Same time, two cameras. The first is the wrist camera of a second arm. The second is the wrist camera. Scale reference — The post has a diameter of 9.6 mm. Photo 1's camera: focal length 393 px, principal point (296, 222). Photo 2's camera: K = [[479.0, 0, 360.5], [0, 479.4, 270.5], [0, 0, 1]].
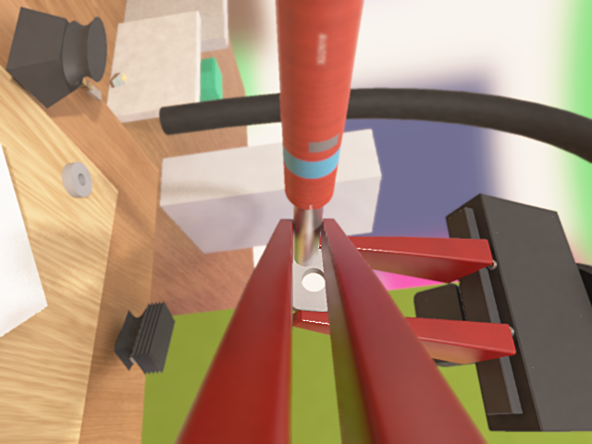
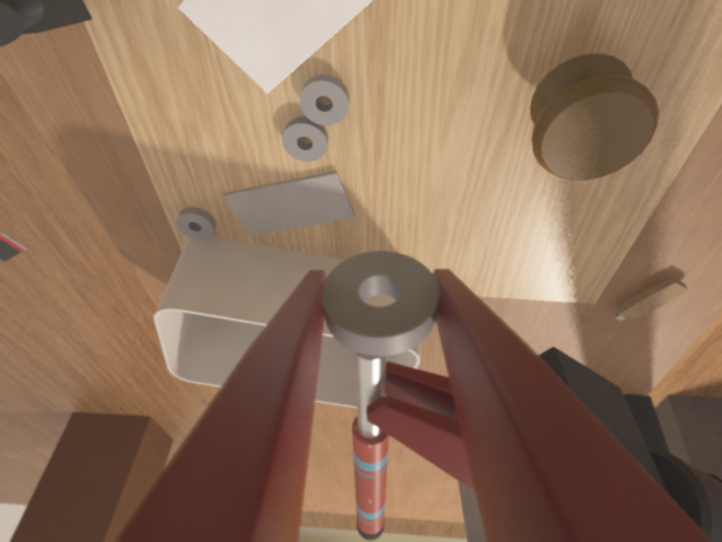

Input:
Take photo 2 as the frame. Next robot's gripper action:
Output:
Tilt the held ring's rear end 2° right, pivoting on its leading end. Move the held ring 2.6 mm left and 3.9 mm away from the camera. Then guide it straight on.
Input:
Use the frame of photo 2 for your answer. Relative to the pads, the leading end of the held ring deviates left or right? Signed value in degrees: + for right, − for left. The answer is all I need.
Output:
2
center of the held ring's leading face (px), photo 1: (313, 279)
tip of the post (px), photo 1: (305, 255)
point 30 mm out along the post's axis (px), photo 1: (304, 280)
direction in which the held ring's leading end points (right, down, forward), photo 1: [-0.03, -0.43, -0.90]
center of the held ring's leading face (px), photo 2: (380, 309)
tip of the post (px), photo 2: (370, 347)
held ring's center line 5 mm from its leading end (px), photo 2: (380, 297)
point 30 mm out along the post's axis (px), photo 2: (371, 276)
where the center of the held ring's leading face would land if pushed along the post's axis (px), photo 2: (379, 358)
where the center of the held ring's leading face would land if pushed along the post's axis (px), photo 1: (315, 261)
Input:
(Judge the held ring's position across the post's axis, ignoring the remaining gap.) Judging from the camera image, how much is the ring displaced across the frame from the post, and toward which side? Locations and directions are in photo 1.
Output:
4.2 mm toward the right
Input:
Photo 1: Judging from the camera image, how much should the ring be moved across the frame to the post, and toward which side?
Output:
4.2 mm toward the left
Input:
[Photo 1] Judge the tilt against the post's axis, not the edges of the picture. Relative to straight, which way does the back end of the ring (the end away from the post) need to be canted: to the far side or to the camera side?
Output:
Camera side
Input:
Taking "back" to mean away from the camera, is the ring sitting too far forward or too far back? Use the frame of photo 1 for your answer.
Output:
too far forward
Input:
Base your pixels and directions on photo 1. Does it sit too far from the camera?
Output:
No.
